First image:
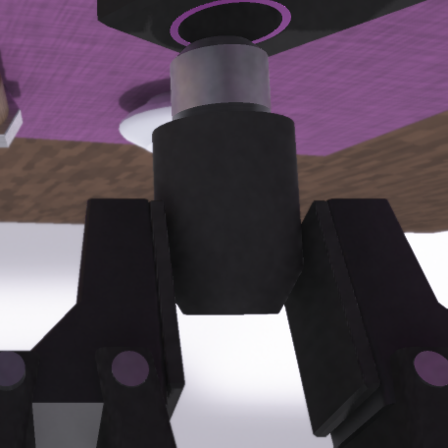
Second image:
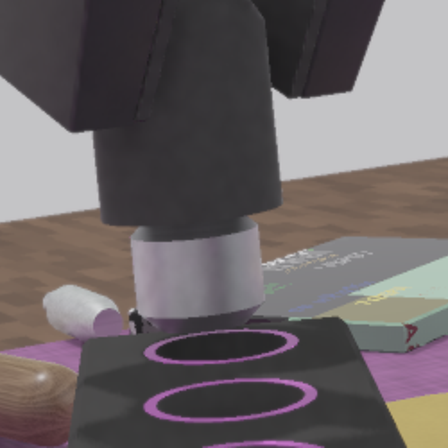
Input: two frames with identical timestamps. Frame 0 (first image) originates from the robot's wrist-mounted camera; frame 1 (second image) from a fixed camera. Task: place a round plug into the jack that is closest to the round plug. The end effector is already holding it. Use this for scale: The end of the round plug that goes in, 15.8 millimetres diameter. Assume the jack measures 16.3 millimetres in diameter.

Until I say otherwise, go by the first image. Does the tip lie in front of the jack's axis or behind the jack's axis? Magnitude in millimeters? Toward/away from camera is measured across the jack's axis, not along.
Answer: behind, 3.8 mm
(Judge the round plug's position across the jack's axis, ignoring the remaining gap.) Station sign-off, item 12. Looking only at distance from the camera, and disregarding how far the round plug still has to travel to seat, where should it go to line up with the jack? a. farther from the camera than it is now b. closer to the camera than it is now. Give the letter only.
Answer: b
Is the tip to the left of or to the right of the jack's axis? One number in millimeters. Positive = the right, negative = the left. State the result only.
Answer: -2.1
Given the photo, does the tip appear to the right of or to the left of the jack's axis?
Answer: left
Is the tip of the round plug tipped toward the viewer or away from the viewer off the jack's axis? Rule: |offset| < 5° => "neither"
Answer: neither
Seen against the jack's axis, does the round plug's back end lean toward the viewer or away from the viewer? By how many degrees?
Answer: away, 1°
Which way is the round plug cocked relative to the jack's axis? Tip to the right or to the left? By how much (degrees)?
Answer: 0°
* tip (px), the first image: (217, 48)
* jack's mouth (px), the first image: (229, 25)
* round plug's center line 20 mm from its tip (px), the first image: (223, 166)
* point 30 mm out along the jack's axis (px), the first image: (239, 209)
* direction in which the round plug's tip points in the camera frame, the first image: [-0.01, -0.99, 0.14]
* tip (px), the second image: (203, 324)
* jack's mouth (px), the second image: (221, 346)
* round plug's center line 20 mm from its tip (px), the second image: (187, 163)
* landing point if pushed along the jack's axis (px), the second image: (204, 341)
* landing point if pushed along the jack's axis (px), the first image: (216, 36)
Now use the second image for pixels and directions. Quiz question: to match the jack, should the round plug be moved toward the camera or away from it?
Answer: Toward it
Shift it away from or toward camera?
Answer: Toward
